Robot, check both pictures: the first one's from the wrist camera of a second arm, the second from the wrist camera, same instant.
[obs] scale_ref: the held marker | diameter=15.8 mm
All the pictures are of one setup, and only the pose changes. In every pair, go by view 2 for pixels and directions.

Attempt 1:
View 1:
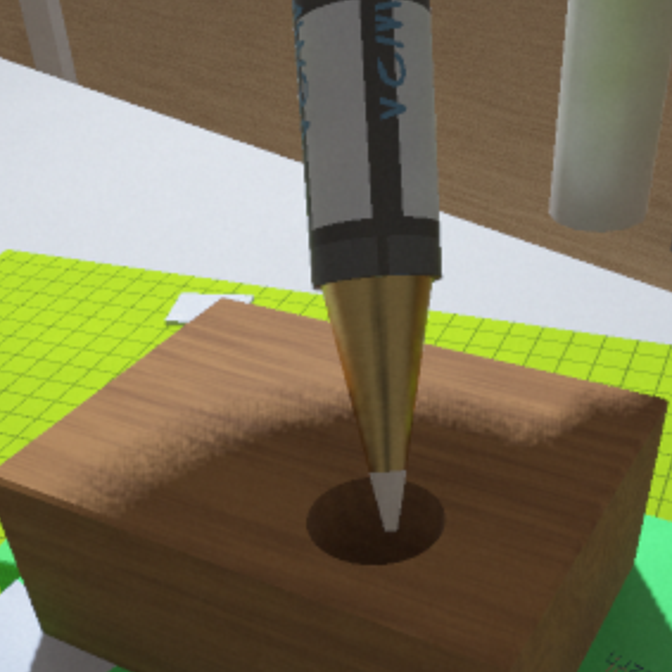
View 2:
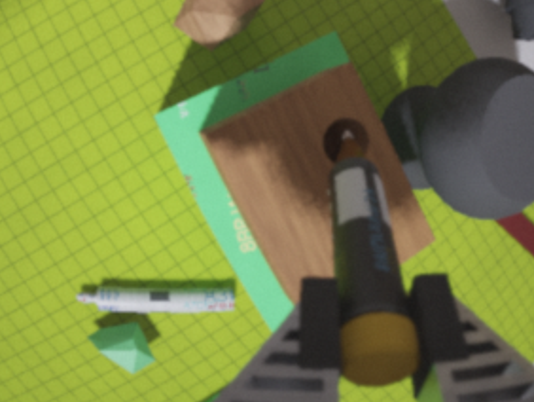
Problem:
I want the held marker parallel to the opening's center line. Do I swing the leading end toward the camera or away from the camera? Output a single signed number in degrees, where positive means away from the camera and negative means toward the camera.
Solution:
-15
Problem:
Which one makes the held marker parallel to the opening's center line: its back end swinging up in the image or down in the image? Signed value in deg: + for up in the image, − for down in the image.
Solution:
29
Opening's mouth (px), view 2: (346, 142)

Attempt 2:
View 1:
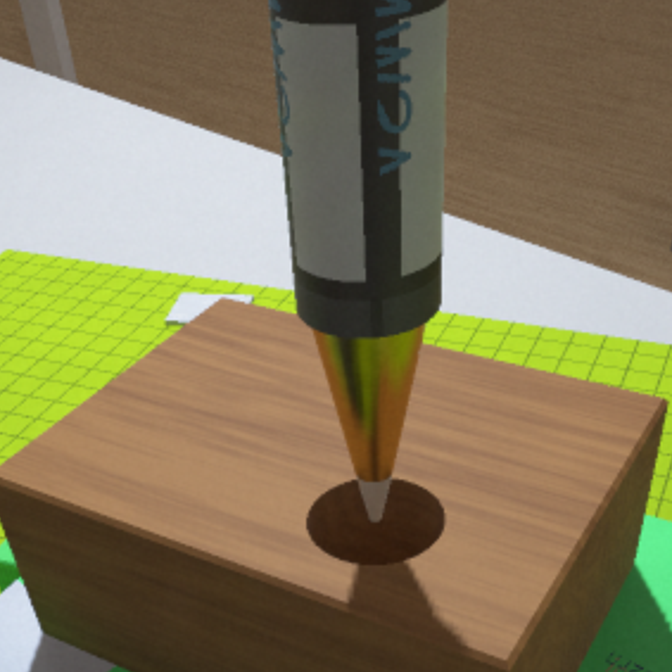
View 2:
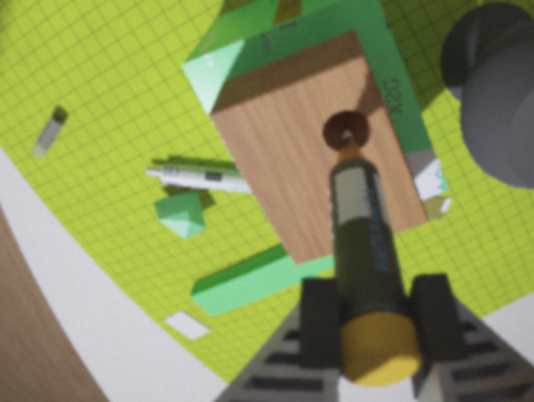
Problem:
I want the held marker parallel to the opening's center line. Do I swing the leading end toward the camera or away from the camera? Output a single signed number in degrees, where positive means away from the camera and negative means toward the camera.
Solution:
0
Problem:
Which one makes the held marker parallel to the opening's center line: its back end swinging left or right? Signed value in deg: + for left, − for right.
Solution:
0
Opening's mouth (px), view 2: (346, 132)
